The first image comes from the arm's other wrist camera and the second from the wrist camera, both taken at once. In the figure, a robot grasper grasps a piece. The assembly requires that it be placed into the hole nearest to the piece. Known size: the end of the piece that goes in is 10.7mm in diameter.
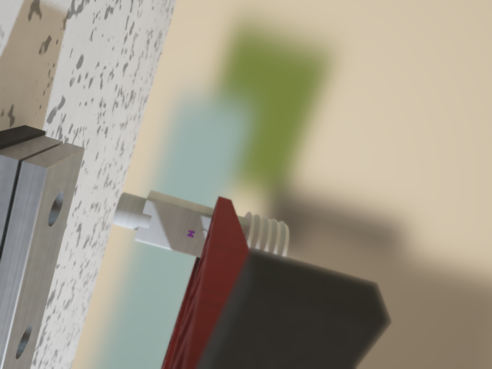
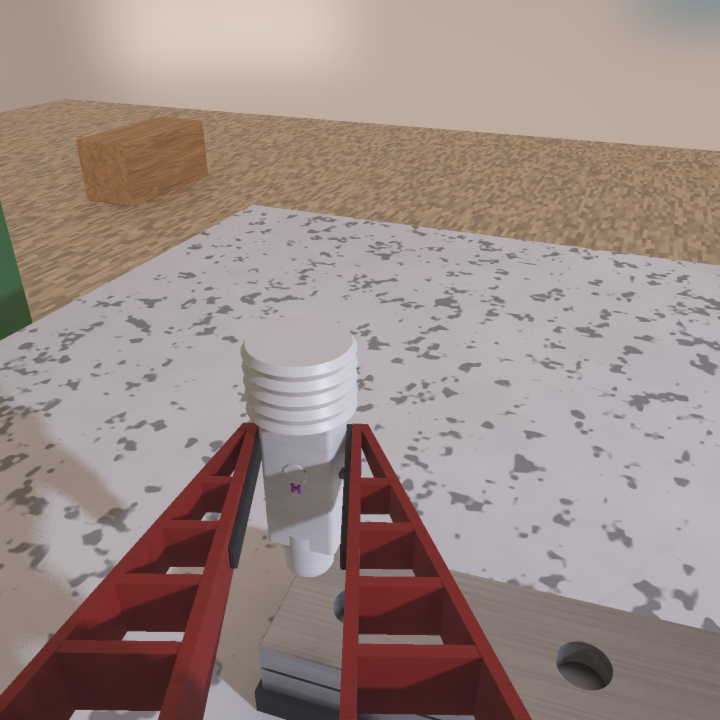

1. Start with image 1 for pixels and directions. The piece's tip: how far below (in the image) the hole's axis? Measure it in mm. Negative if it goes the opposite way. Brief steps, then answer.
Tip at (118, 207), hole at (56, 208)
Gap along the axis ≈ 20.0 mm
Pushed straight in, it lands at (54, 189)
Its miss has a component of 18.0 px toward the top of the picture
Scale that way ≈ 3.16 px/mm
Offset = 18.0 / 3.16 = 5.7 mm
=> -5.7
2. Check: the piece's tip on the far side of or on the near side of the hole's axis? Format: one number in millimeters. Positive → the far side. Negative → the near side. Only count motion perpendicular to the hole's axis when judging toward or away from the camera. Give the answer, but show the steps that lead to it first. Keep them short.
Image 1: tip at (118, 207), hole at (56, 208)
Image 2: tip at (309, 559), hole at (358, 606)
Let g be the gap along the axis, d the offset away from image 1's camera, and s the offset downward in image 1
s ≈ -5.7 mm
In image 1 it looks 17.0 mm out along the axis: 0.97 g + 0.24 d = 17.0
In image 2 it looks -10.7 mm across the axis (right is positive): 0.63 d + 0.77 s = -10.7
Solving: g = 20.0 mm, d = -10.0 mm
=> -10.0
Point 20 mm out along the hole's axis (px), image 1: (116, 225)
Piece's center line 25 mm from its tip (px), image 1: (194, 228)
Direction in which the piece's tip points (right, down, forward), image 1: [-0.94, -0.29, -0.16]
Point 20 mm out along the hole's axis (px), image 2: (358, 545)
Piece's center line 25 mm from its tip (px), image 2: (305, 469)
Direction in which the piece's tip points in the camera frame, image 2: [0.00, 0.87, 0.49]
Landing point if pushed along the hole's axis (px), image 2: (312, 621)
